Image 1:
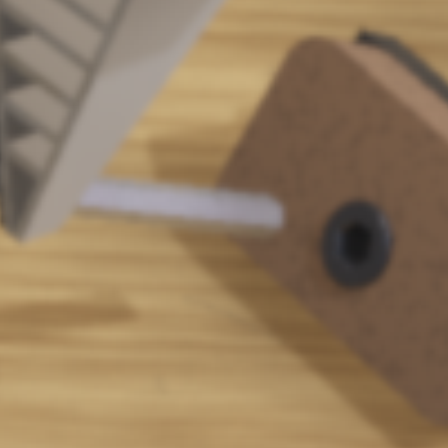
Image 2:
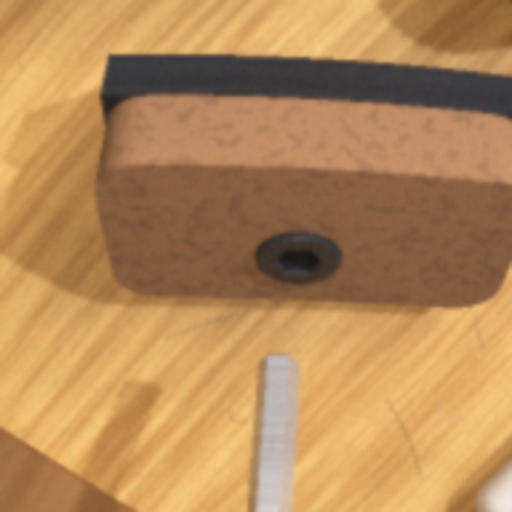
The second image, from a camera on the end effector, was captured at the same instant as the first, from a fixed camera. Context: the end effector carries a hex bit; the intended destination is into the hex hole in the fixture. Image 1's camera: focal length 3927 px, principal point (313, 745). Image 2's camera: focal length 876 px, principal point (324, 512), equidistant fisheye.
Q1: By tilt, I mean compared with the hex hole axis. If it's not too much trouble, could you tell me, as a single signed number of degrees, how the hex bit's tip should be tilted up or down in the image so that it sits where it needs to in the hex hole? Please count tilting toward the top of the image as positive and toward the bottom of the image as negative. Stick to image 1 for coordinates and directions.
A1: -2°

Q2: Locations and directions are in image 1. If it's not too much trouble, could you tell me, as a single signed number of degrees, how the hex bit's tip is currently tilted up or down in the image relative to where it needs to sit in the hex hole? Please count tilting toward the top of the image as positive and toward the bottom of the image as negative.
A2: +2°

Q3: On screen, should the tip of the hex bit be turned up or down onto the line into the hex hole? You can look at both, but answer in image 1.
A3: down

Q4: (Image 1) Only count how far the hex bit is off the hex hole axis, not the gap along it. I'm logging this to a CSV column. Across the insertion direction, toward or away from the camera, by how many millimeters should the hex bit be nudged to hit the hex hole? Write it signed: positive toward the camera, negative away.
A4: 1.7

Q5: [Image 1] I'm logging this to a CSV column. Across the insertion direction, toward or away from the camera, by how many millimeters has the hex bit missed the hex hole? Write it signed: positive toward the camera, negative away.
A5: -1.7

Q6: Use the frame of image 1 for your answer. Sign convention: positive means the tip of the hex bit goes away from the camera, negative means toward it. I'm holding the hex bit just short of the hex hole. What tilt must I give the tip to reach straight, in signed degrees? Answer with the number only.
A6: 4

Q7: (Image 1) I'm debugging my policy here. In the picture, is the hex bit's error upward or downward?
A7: Upward

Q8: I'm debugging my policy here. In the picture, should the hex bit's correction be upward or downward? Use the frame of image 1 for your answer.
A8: Downward
